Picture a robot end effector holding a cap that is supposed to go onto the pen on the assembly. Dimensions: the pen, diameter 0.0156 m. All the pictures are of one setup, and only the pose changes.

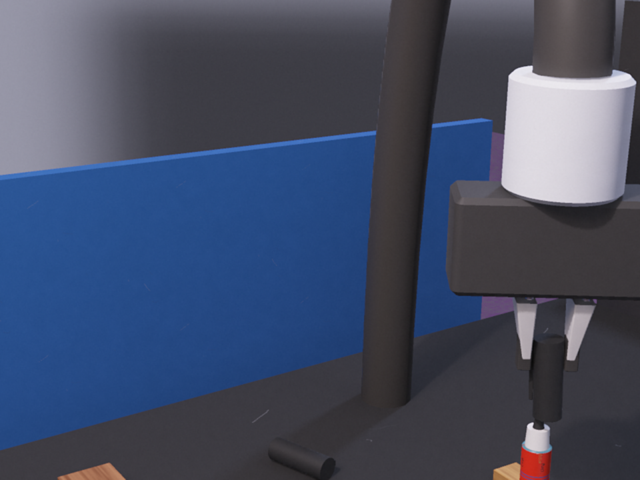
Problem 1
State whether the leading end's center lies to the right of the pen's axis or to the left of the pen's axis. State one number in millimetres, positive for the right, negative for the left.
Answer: 4.9

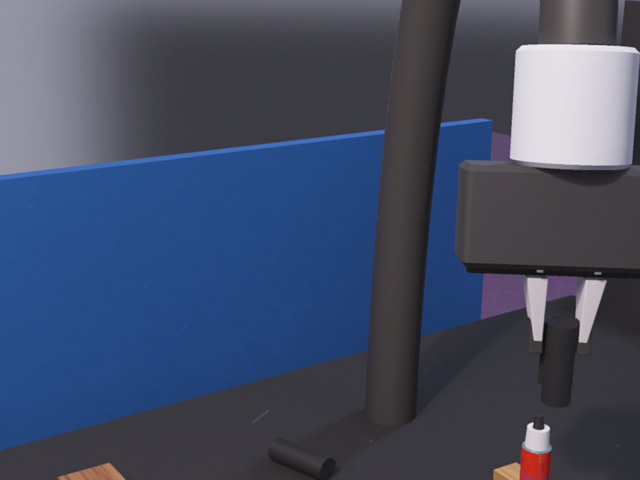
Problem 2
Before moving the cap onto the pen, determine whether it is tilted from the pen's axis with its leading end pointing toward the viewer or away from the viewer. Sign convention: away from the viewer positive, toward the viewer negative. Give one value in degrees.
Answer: 2
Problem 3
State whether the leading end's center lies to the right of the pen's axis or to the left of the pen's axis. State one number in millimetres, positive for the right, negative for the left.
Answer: 9.1

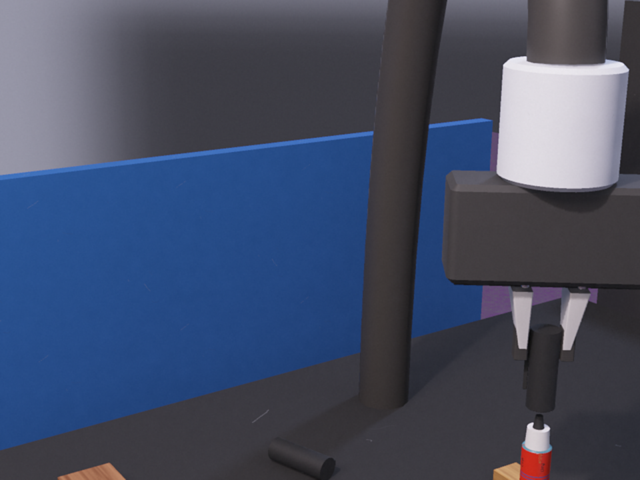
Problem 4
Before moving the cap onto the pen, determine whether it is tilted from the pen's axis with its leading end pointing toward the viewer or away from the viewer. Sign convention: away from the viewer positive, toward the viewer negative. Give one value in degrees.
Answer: 0
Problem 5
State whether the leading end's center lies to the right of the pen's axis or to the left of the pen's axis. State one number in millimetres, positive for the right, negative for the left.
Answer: 0.0

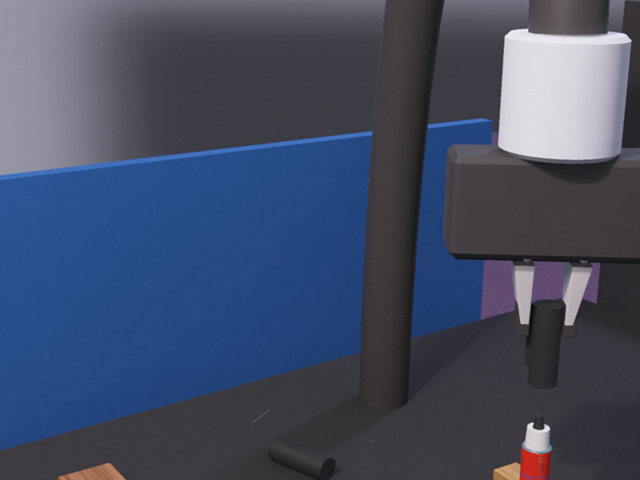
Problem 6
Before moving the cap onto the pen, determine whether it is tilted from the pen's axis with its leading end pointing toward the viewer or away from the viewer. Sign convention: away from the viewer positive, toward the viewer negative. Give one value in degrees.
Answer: 0
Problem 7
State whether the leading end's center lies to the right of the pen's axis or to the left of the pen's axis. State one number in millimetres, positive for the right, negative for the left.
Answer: 0.1

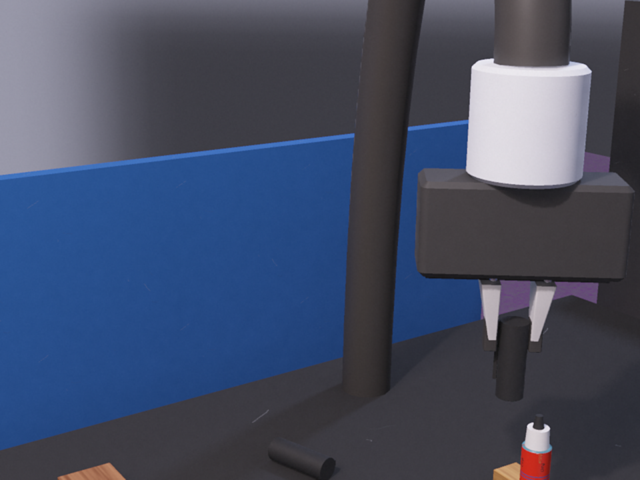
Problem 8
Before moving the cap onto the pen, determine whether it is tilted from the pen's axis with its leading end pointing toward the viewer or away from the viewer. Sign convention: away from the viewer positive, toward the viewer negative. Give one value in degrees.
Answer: 1
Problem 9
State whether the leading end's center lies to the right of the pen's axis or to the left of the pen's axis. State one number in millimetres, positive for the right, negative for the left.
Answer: -20.3

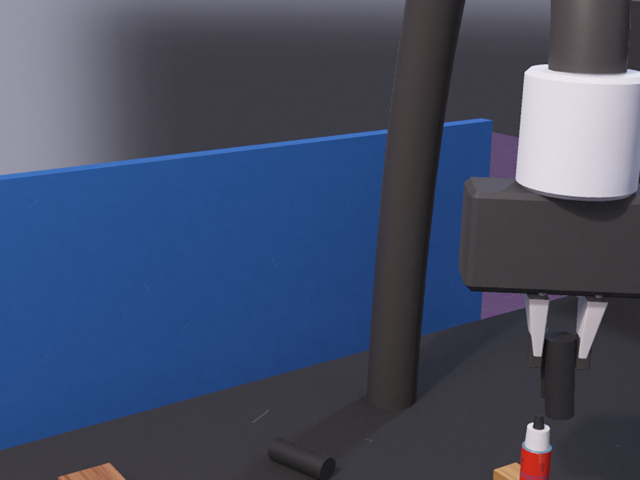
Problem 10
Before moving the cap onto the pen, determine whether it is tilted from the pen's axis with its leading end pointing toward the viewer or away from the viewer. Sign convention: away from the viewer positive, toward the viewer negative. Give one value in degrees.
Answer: 1
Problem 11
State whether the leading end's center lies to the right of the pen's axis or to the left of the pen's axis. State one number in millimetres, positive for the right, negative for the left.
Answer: 12.5

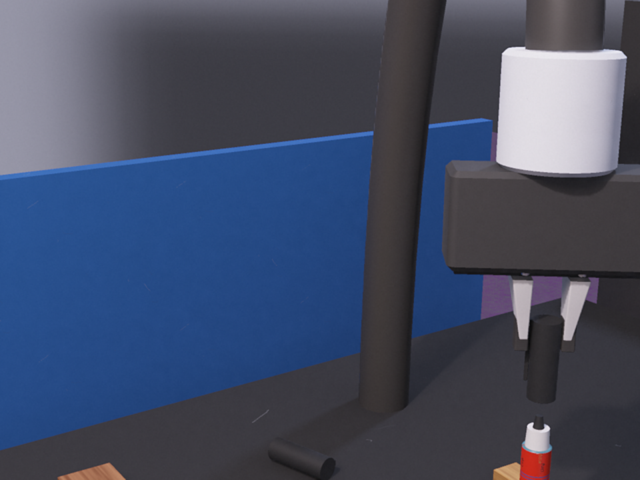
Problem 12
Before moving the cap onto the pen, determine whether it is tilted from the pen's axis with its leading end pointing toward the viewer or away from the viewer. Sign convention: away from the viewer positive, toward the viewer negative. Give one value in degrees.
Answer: 0
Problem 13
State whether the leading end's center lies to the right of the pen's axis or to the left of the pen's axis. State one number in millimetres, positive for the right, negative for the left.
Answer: 0.0

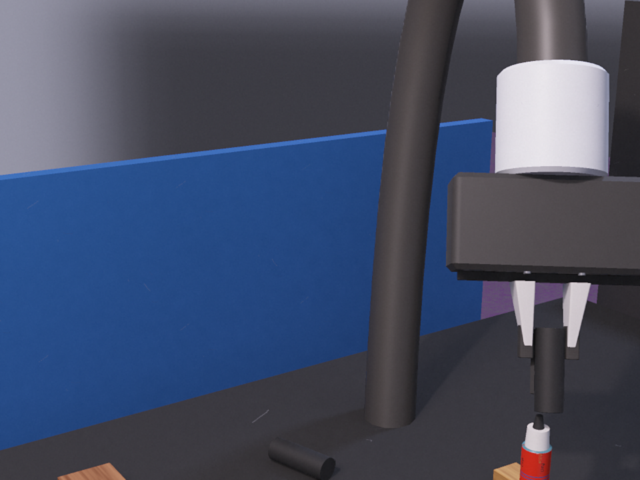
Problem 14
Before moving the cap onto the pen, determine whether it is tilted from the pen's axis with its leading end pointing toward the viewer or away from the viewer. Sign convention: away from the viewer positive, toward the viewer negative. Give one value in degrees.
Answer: -20
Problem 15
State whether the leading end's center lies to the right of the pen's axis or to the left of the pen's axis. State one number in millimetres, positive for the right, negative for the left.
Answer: 5.7
